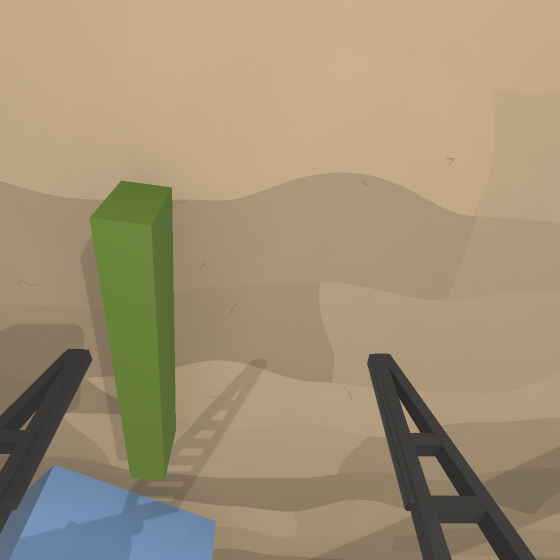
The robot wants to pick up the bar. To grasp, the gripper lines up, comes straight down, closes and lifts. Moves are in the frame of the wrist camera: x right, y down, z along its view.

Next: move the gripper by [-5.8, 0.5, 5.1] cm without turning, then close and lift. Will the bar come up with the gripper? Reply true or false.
true
